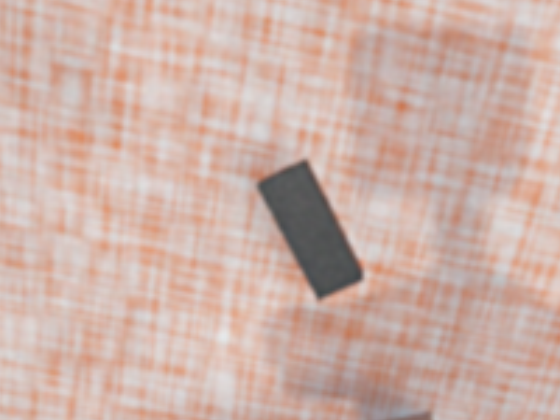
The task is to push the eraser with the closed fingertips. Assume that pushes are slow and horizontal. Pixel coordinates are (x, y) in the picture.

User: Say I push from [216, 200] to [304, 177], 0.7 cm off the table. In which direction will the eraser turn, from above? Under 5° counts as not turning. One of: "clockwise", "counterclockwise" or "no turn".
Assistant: clockwise
